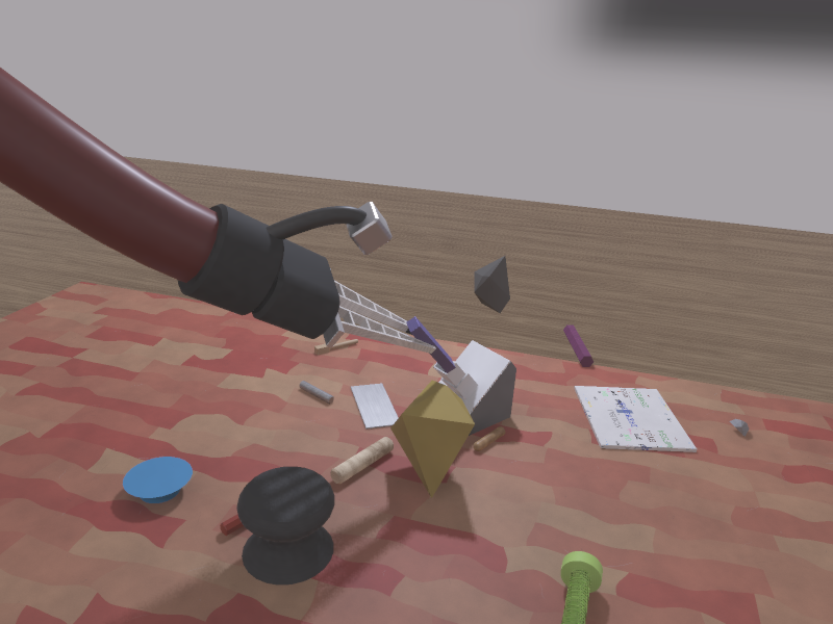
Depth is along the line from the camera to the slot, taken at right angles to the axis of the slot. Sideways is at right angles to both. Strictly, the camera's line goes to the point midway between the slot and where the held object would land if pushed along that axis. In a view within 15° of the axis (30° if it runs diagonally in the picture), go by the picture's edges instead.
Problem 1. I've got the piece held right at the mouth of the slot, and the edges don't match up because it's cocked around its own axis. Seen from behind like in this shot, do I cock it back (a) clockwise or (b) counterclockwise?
b
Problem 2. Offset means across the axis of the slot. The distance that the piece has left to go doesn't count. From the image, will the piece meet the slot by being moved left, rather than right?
Yes
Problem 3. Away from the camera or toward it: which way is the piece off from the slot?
toward
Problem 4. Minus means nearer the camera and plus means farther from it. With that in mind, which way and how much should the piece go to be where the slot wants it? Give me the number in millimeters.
+12.9 mm
